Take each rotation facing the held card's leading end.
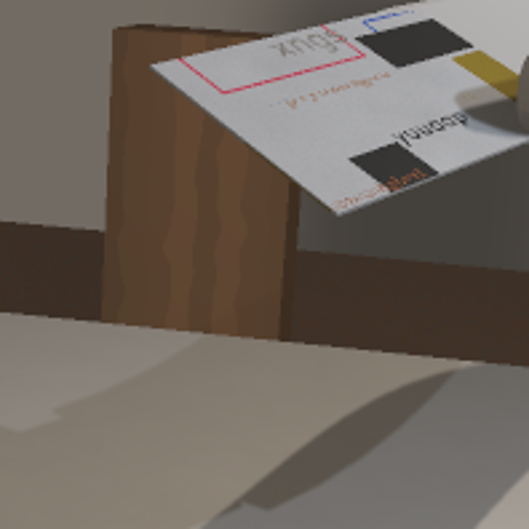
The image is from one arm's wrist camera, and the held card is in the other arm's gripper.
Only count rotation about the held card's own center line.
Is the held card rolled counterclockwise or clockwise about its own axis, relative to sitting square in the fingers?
clockwise
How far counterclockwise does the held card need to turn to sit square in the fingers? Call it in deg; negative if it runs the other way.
22.7
